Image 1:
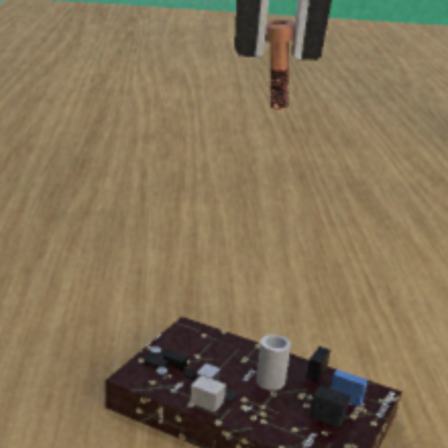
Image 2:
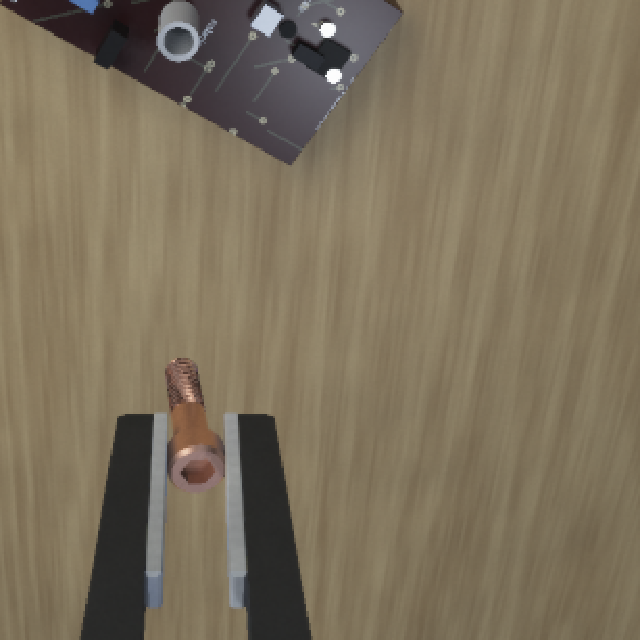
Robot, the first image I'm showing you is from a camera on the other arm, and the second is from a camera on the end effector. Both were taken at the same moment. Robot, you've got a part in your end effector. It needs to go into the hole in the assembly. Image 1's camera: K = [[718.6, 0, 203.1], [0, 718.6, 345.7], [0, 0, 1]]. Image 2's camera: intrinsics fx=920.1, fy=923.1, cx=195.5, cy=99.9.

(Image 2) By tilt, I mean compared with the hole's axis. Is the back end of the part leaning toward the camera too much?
Yes
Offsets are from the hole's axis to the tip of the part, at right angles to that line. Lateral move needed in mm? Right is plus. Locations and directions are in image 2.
-2.4 mm
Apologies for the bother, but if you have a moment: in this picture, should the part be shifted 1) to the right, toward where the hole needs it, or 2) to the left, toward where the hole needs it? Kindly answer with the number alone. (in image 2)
2
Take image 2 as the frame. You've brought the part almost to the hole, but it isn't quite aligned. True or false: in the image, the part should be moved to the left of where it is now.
True
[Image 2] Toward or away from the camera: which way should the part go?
Toward the camera
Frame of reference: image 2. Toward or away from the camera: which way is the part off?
Away from the camera
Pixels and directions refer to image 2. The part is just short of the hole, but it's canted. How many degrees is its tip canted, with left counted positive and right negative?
+7.0°
